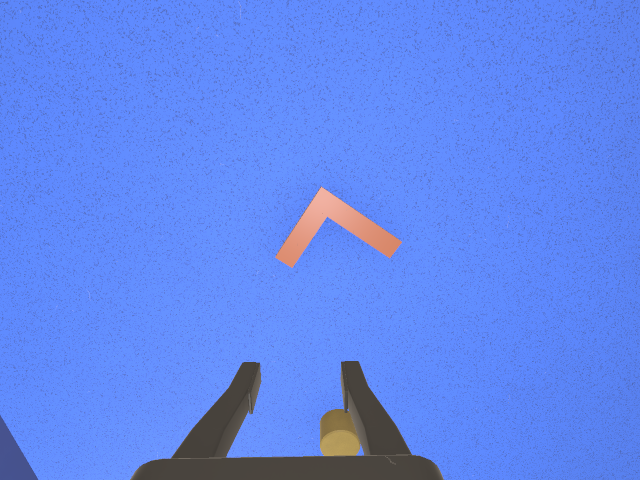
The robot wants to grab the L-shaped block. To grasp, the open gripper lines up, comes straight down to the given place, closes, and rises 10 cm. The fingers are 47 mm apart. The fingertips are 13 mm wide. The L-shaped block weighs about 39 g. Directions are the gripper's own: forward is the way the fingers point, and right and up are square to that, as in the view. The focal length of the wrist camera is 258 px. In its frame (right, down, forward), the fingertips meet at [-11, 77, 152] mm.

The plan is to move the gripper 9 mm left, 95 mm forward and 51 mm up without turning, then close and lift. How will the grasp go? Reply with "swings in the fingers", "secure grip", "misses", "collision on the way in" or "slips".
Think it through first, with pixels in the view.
Open fingertips: [269, 245] and [322, 245]
Their height above the table: 6 mm
Way in: clear.
The fingers overlap it by 13 mm from their tips.
Width at the pads: 28 mm
Once gripped, the pads press on it head-on.
Weight: about 39 g
Center of mass: [333, 227], 40 mm horizontally from the middle of where it's gripped
The pads can hold that.
Answer: secure grip

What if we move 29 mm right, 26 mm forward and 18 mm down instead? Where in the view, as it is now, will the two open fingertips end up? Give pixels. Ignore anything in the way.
[310, 365] and [377, 365]
